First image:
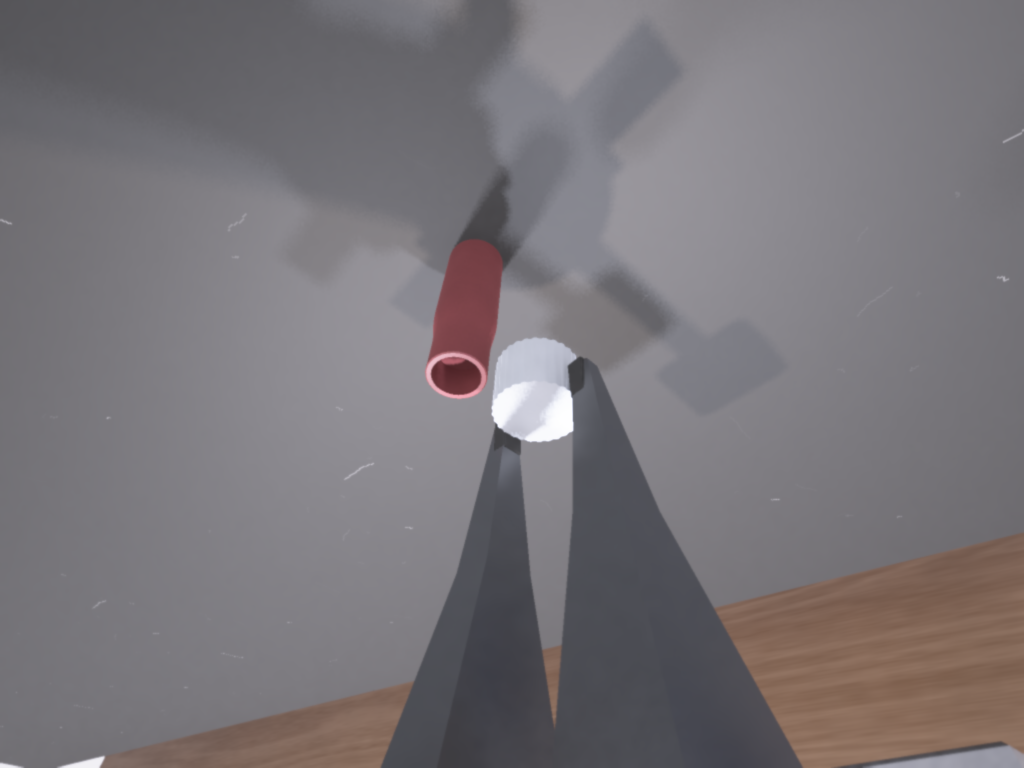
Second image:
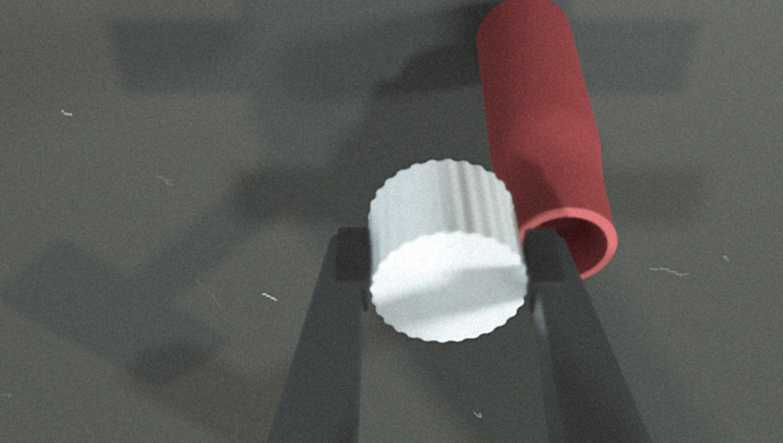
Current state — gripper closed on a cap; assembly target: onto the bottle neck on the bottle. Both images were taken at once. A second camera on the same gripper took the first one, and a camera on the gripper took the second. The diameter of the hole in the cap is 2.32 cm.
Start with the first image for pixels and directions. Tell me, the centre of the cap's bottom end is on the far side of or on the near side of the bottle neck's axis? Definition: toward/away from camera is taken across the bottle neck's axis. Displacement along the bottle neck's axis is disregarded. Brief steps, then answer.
The first image: leading end at [537, 369], bottle neck at [456, 376]
The second image: leading end at [440, 216], bottle neck at [563, 248]
Let g be the gap along the axis, d the offset away from the first image's camera, and s the offset to the right in the first image
s ≈ 27.6 mm
In the first image it looks -6.9 mm out along the axis: 0.67 g + 0.74 d - 0.09 s = -6.9
In the second image it looks -10.1 mm out along the axis: 0.72 g - 0.27 d - 0.64 s = -10.1
Solving: g = 6.2 mm, d = -11.6 mm
Answer: near side
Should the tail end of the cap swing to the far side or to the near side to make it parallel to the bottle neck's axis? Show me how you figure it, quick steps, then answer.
Leading end at [537, 369]
10 mm back along its center line: [537, 391]
If it were straight, that would be at [537, 390]
The difference has a component of 1.1 px to the far side
At about 2.33 px/mm, that's 1.1 / 2.33 = 0.5 mm
Its tail end leans asin(0.5 / 10) = 3° that way, so its leading end points to the near side
Answer: near side
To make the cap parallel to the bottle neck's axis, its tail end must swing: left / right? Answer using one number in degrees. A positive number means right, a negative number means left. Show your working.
Leading end at [537, 369]
10 mm back along its center line: [537, 391]
If it were straight, that would be at [537, 390]
The difference has a component of 0.3 px left
At about 3.14 px/mm, that's 0.3 / 3.14 = 0.1 mm
Its tail end leans asin(0.1 / 10) = 1° that way, so its leading end points right
Answer: +1
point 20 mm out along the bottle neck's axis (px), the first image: [449, 417]
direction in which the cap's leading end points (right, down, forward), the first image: [0.05, -0.70, 0.71]
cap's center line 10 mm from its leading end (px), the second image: [445, 252]
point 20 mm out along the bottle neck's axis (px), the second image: [577, 323]
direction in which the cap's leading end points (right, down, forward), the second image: [-0.04, -0.67, 0.74]
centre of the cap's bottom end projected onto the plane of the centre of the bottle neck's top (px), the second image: [439, 195]
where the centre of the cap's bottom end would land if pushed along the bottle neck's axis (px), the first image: [537, 358]
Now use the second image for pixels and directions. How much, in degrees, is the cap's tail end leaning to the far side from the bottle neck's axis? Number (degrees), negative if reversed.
-1
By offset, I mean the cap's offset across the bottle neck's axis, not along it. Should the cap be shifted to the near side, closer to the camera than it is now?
No
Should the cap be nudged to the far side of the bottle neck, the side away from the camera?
Yes
